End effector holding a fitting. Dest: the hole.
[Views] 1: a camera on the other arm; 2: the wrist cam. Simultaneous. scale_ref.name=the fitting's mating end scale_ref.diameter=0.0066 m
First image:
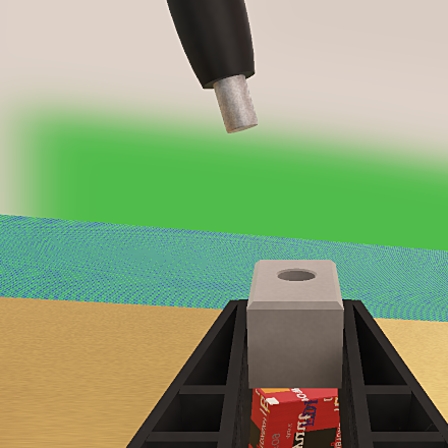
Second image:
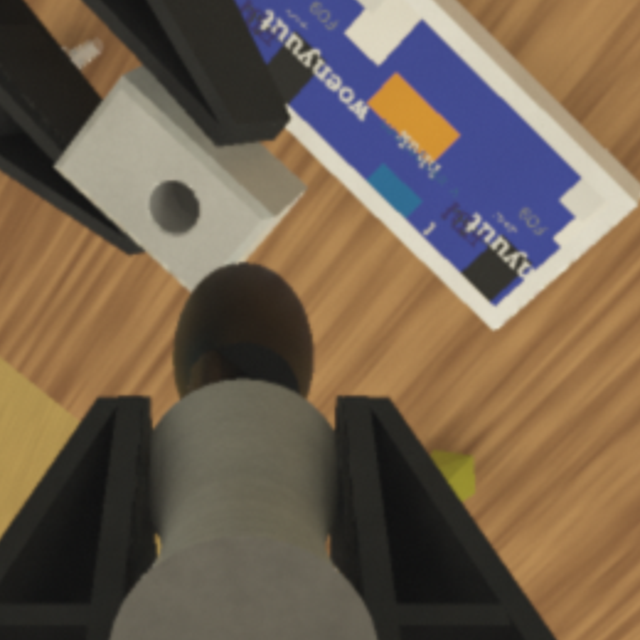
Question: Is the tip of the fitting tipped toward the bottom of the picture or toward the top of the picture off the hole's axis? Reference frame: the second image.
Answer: Down

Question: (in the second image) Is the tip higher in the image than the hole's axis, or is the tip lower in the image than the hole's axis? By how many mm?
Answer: 1.2 mm lower

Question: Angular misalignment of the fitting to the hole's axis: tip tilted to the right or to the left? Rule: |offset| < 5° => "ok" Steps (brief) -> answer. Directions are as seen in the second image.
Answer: Tip at (243, 289)
50 mm back along its center line: (243, 419)
If it were straight, that would be at (71, 457)
The difference has a component of 163.8 px to the right
At about 10.33 px/mm, that's 163.8 / 10.33 = 15.9 mm
Its tail end leans asin(15.9 / 50) = 19° that way, so its tip points to the left
=> Left

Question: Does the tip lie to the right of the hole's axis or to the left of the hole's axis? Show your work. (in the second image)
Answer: Tip at (243, 289), hole at (173, 207)
Gap along the axis ≈ 25.5 mm
Pushed straight in, it lands at (305, 229)
Its miss has a component of 132.5 px to the right
Scale that way ≈ 7.19 px/mm
Offset = 132.5 / 7.19 = 18.4 mm
=> Right
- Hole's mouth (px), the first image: (296, 274)
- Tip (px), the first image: (242, 128)
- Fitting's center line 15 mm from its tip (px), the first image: (220, 51)
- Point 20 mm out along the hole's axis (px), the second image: (116, 251)
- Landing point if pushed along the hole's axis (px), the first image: (246, 253)
